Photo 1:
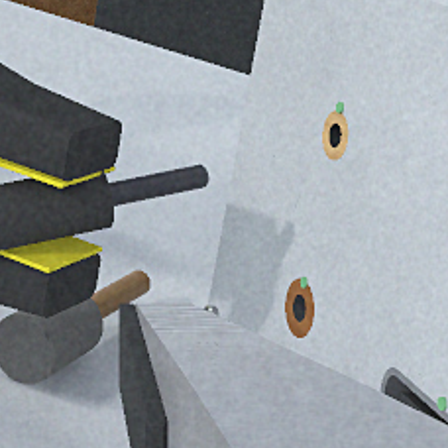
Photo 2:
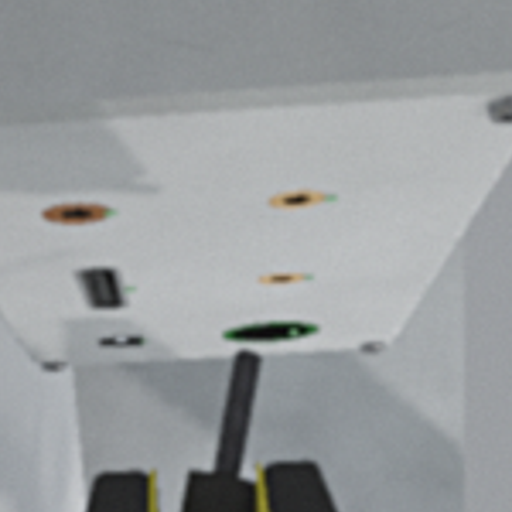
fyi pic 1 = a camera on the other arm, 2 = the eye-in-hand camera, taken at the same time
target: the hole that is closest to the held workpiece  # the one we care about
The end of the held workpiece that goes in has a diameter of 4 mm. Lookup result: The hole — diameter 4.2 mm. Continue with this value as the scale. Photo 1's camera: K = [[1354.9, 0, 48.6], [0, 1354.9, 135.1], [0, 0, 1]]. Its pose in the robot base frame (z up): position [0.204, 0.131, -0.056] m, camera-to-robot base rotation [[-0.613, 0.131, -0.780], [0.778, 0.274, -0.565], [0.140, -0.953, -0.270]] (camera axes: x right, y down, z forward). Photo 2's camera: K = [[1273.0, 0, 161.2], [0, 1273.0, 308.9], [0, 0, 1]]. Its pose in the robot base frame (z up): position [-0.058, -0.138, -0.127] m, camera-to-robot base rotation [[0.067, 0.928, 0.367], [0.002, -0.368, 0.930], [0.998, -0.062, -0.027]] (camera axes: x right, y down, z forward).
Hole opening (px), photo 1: (335,135)
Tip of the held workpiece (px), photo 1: (205,175)
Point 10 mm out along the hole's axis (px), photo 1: (282,132)
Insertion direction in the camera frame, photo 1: [0.95, 0.05, 0.31]
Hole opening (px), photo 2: (296,199)
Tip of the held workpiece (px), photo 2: (249,351)
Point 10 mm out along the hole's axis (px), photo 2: (302,266)
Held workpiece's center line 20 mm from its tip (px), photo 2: (222,492)
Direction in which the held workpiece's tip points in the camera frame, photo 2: [0.20, -0.95, 0.23]
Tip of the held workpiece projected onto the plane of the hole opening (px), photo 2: (238,201)
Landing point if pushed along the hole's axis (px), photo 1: (323,180)
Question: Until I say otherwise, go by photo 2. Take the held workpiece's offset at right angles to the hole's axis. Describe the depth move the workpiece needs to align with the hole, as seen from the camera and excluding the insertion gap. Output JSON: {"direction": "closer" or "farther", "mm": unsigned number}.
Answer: {"direction": "farther", "mm": 1.4}
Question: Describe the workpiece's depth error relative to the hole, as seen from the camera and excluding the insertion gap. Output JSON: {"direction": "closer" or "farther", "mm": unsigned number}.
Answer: {"direction": "closer", "mm": 1.4}
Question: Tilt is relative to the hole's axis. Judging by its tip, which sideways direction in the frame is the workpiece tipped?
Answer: Right
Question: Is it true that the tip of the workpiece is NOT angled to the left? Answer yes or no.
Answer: yes
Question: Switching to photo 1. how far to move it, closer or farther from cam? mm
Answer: closer, 3.3 mm
